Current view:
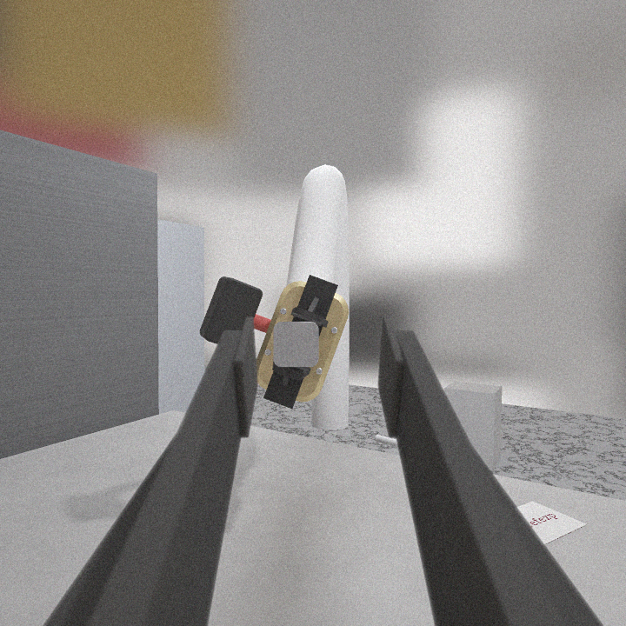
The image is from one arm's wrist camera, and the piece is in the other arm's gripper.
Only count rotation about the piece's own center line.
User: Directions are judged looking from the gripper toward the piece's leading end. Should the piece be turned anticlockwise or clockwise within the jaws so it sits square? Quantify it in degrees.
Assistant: 20° anticlockwise
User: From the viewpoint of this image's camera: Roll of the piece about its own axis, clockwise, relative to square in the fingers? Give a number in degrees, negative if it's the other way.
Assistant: -20
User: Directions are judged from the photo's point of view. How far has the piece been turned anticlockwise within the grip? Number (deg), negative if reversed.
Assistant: 20
